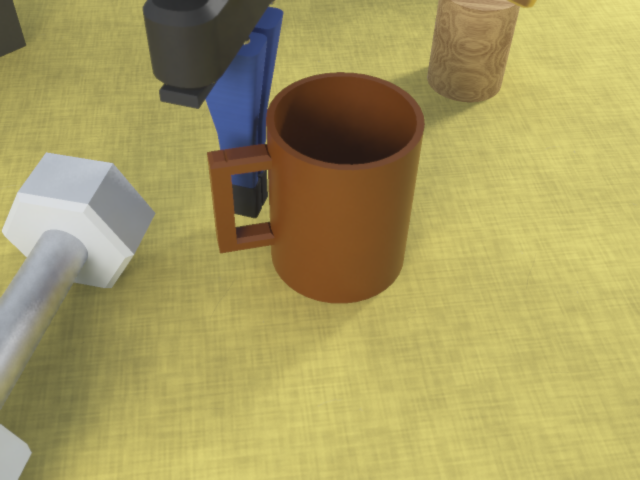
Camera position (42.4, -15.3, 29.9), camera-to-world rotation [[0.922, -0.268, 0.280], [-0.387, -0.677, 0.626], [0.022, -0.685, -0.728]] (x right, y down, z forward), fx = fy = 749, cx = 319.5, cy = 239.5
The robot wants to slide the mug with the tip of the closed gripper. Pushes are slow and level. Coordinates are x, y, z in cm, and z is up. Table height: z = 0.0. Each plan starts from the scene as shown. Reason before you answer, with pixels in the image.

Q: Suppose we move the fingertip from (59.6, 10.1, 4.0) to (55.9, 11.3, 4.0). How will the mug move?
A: Center of mass: (328, 200)
Path: (421, 163) to (349, 165)
Looking along the push, its line passes 2.5 cm right of the center of mass.
Pushing on the right turns it counterclockwise.
Answer: It slides, and turns counterclockwise by about 25° (seen from above).

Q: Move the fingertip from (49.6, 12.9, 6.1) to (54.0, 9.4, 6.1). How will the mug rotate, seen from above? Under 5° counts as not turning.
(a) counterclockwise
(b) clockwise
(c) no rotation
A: Center of mass: (328, 200)
Path: (222, 145) to (332, 168)
The line of the push goes through the center of mass.
That leaves almost no lever to turn it.
Answer: c

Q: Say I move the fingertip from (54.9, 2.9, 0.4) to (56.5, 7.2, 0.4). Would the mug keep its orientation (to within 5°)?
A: Center of mass: (328, 200)
Path: (398, 334) to (388, 262)
Looking along the push, its line passes 3.2 cm right of the center of mass.
Pushing on the right turns it counterclockwise.
Answer: No

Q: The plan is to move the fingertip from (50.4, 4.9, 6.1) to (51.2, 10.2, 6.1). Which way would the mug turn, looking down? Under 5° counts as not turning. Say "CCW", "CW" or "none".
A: Center of mass: (328, 200)
Path: (296, 251) to (272, 170)
Looking along the push, its line passes 2.8 cm left of the center of mass.
Pushing on the left turns it clockwise.
Answer: CW

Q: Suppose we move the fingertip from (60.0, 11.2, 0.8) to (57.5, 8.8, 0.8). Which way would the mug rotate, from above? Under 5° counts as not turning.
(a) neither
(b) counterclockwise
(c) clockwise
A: Center of mass: (328, 200)
Path: (412, 192) to (392, 233)
Looking along the push, its line passes 3.0 cm left of the center of mass.
Pushing on the left turns it clockwise.
Answer: c
